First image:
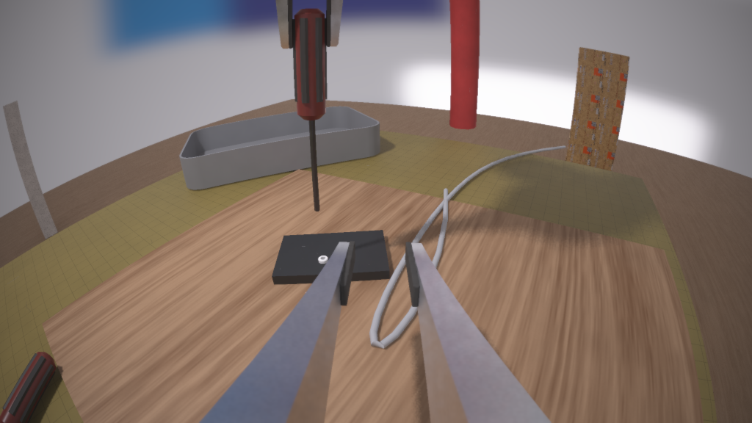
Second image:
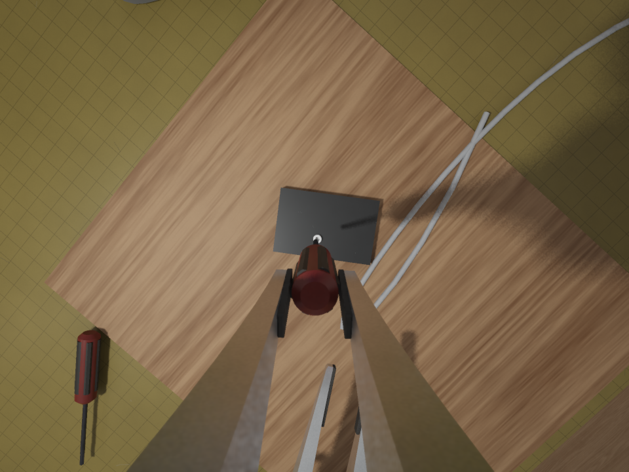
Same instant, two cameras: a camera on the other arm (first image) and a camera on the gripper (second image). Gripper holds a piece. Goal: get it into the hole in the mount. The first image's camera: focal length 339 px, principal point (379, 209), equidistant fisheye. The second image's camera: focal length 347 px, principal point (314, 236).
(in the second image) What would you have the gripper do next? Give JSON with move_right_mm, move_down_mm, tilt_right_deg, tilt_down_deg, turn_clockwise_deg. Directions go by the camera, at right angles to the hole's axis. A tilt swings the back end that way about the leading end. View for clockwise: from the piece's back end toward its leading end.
{"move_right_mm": -0.4, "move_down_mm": 2.5, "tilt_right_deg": -2, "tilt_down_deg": -2, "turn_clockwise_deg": 7}
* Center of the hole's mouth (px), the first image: (322, 258)
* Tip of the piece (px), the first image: (317, 210)
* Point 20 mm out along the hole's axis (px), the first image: (319, 231)
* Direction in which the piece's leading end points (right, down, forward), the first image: [-0.02, 0.87, 0.49]
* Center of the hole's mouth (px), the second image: (317, 239)
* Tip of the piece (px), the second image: (315, 241)
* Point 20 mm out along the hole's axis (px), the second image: (316, 242)
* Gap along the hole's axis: 33 mm
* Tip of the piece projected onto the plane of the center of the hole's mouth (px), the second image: (317, 235)
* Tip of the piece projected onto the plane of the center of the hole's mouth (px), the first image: (323, 255)
